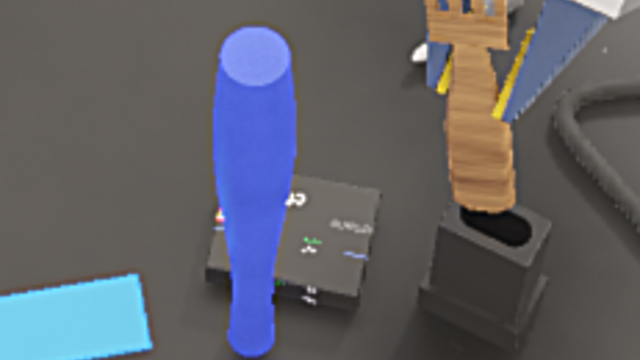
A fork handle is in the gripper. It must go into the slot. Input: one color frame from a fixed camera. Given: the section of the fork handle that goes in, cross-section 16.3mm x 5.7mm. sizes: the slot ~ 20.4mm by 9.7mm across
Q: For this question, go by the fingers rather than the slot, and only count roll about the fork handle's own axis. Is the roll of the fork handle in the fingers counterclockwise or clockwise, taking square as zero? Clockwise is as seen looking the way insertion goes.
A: counterclockwise
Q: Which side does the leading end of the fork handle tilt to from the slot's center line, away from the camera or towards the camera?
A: towards
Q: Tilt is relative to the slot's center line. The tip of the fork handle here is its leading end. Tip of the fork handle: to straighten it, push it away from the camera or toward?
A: Away
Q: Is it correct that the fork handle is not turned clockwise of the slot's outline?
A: Yes
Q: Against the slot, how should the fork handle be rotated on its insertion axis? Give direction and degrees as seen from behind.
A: Clockwise 17°
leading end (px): x=484, y=205
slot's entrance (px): x=495, y=222
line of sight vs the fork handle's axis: 31 degrees
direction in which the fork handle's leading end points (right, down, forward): [0.13, 0.56, 0.82]
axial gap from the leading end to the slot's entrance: 10 mm
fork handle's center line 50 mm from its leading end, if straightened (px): x=502, y=108
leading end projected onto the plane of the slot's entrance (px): x=481, y=222
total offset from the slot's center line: 4 mm
